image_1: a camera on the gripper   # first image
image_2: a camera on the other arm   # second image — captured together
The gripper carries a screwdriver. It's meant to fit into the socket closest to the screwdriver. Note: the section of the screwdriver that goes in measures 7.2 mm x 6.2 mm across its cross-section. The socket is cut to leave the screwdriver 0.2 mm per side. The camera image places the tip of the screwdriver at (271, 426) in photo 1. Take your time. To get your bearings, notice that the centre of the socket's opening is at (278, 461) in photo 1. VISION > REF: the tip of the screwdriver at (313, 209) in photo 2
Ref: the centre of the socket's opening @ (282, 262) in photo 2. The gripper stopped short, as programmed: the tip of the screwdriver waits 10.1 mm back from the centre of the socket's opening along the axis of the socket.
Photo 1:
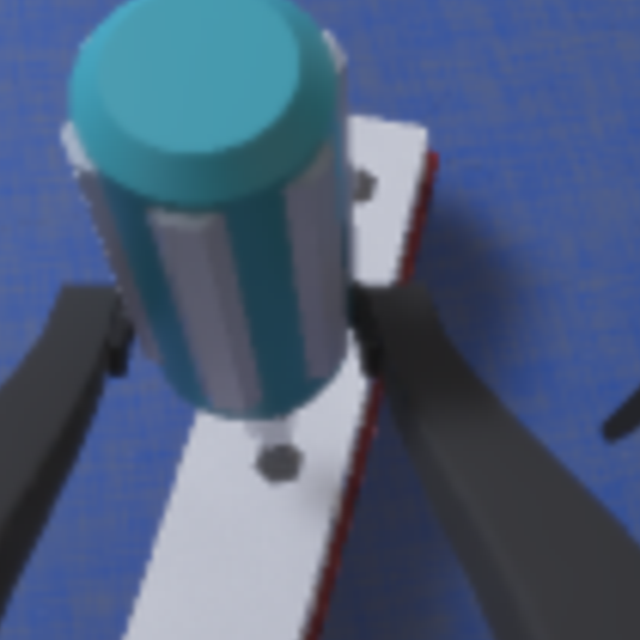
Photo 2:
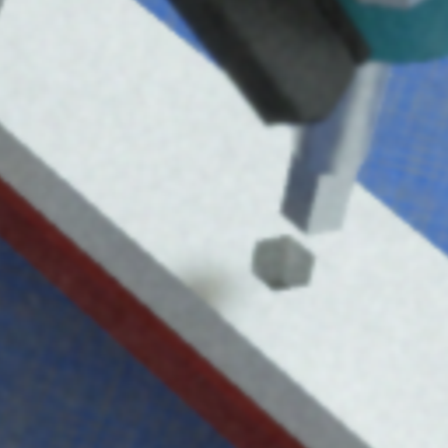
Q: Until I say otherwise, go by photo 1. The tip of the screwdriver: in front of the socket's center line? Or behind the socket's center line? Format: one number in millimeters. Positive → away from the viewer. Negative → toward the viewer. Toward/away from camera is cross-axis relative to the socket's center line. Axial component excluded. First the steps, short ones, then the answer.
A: Photo 1: tip at (271, 426), socket at (278, 461)
Photo 2: tip at (313, 209), socket at (282, 262)
Let g be the gap along the axis, d the offset away from photo 1's camera, and s the offset to the right in photo 1
s ≈ 0.0 mm
In photo 1 it looks 5.0 mm out along the axis: 0.32 g + 0.95 d = 5.0
In photo 2 it looks 5.5 mm out along the axis: 0.57 g - 0.1 d - 0.81 s = 5.5
Solving: g = 10.0 mm, d = 1.9 mm
So: 1.9
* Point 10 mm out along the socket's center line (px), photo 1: (274, 439)
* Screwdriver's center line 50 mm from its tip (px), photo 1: (238, 267)
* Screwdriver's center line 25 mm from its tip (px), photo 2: (357, 25)
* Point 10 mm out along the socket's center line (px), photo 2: (294, 203)
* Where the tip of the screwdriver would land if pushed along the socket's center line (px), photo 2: (299, 269)
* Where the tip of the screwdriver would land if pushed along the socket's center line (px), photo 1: (276, 449)
